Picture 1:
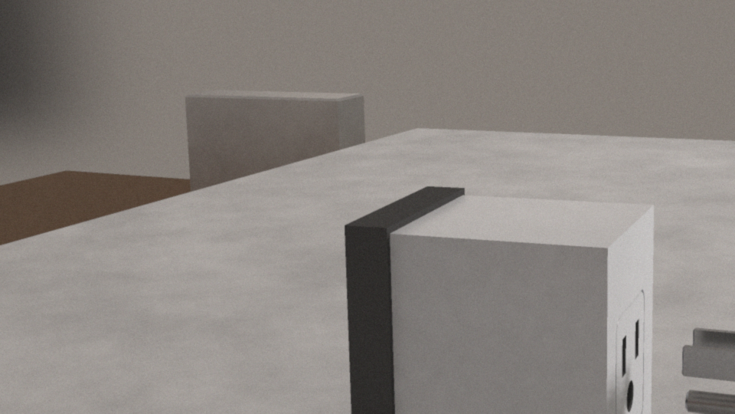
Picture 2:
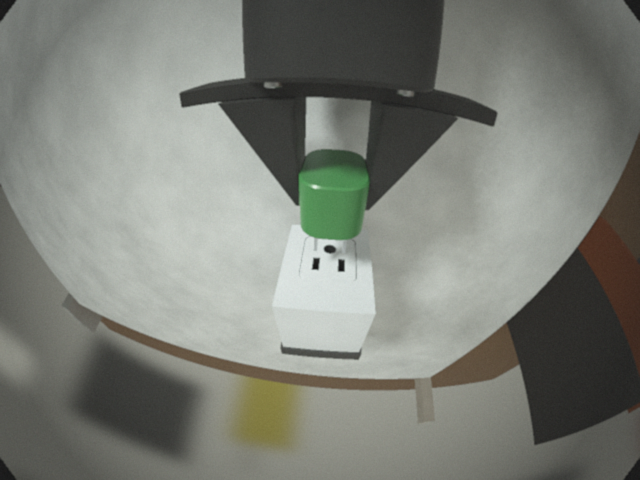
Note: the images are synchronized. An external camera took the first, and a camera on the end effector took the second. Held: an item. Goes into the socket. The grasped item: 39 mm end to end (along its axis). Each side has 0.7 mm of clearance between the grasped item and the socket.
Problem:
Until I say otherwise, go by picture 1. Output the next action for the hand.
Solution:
It's lined up and straight, so guide it straight in.
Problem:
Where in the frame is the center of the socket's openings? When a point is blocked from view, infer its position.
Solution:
(630, 370)
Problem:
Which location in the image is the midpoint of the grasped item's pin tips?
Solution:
(687, 374)
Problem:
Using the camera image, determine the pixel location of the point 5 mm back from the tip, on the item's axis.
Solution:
(711, 376)
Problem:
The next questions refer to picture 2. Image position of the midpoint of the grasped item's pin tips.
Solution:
(330, 240)
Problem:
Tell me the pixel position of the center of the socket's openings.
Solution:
(329, 257)
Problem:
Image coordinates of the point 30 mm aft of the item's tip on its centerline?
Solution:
(333, 185)
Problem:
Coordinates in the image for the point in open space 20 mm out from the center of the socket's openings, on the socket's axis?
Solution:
(331, 226)
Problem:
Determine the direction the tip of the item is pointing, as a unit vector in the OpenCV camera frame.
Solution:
[-0.02, 0.74, 0.68]
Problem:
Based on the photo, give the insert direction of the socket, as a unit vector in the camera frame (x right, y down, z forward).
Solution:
[-0.02, 0.74, 0.68]
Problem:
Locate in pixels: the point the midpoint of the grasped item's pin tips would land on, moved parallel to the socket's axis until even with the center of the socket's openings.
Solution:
(329, 257)
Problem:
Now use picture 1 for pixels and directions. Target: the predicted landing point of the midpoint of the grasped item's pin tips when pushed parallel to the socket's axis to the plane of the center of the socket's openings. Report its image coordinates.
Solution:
(630, 368)
